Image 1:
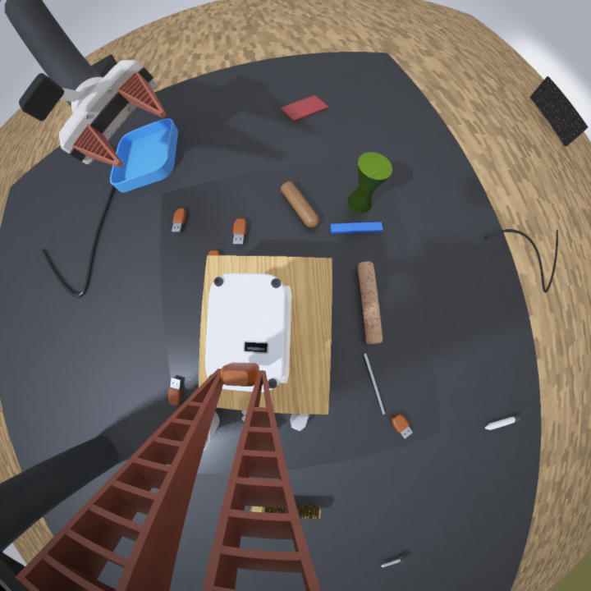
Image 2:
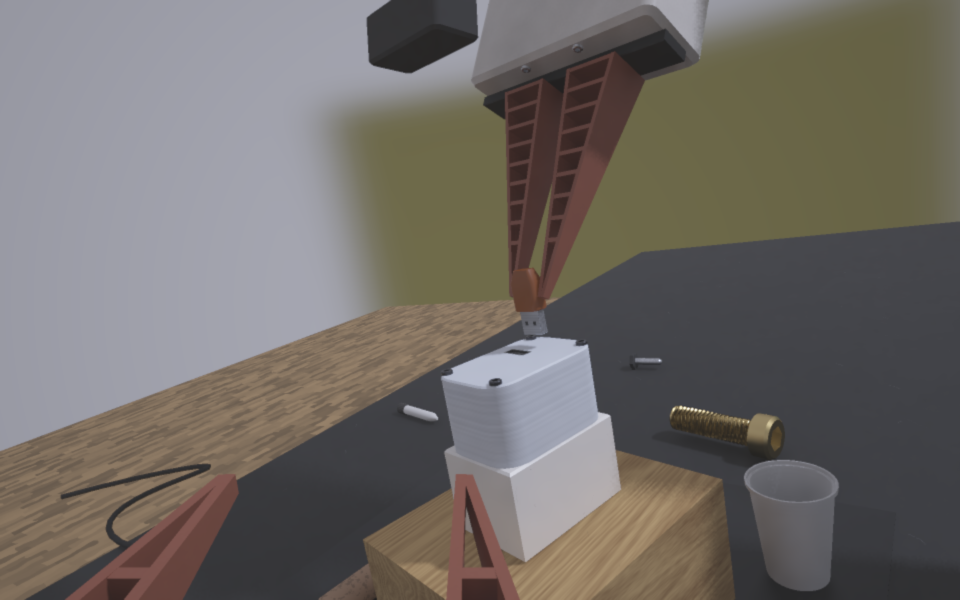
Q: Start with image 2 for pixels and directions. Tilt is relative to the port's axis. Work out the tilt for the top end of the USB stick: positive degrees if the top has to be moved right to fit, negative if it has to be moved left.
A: +2°
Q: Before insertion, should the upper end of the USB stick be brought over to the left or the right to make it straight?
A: right
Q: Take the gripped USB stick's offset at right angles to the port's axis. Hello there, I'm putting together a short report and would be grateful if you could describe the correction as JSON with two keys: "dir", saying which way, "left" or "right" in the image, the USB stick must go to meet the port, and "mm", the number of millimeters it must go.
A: {"dir": "left", "mm": 10.3}
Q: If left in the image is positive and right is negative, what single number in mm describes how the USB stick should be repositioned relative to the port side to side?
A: +10.3 mm
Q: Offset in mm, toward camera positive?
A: -5.6 mm
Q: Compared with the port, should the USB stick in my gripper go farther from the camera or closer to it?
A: It should go closer to the camera.
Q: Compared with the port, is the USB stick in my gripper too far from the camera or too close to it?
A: It's too far from the camera.
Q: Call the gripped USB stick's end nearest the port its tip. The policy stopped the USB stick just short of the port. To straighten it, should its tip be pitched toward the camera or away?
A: Its tip should be pitched away from the camera.
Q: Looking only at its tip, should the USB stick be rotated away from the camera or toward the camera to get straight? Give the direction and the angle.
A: Away from the camera, 2°
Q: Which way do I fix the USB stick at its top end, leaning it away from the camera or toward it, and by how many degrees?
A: Toward the camera, 2°
